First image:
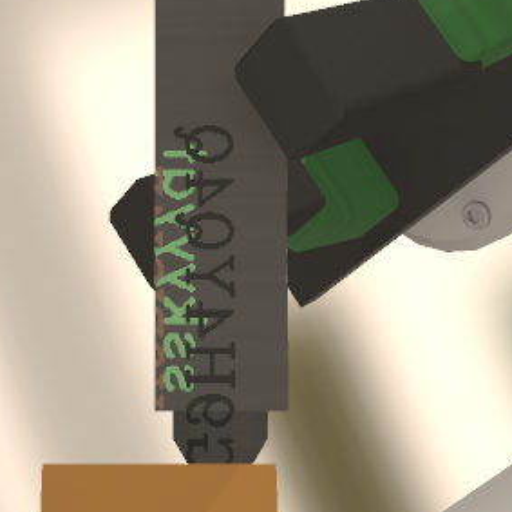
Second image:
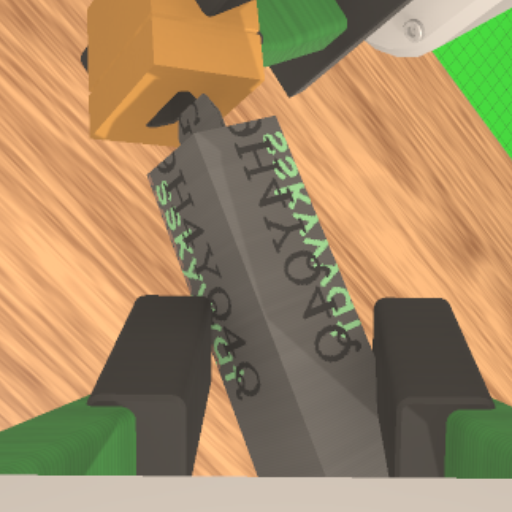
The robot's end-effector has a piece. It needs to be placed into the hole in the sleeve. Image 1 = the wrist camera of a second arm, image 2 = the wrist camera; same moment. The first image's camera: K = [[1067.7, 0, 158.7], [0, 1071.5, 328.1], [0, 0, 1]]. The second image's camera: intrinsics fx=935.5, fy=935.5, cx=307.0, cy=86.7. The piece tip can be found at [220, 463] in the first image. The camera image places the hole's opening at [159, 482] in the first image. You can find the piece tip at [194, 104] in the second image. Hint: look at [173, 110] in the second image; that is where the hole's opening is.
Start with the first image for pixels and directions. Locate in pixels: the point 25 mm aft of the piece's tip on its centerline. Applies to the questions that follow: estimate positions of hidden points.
[219, 258]

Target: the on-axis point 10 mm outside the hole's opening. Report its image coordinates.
[159, 402]

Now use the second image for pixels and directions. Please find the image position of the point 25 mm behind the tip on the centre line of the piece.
[258, 269]

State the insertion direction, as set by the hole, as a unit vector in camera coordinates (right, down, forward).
[-0.12, -0.90, 0.42]

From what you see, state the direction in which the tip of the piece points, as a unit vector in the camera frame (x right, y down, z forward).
[-0.38, -0.89, 0.24]

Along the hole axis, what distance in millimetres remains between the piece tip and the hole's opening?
2.3 mm

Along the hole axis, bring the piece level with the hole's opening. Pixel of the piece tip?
[193, 89]

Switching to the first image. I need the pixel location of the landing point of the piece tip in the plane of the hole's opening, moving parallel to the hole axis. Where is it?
[220, 482]

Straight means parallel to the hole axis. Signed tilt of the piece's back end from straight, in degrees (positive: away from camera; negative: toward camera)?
-18°

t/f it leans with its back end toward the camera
true

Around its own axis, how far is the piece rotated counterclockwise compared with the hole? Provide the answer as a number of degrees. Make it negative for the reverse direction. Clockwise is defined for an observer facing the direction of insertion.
-2

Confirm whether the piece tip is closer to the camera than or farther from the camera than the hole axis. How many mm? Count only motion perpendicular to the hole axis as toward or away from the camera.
0.3 mm farther

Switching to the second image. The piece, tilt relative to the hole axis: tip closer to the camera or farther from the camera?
closer

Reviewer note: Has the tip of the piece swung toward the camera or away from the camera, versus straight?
The tip has swung 8° toward the camera.
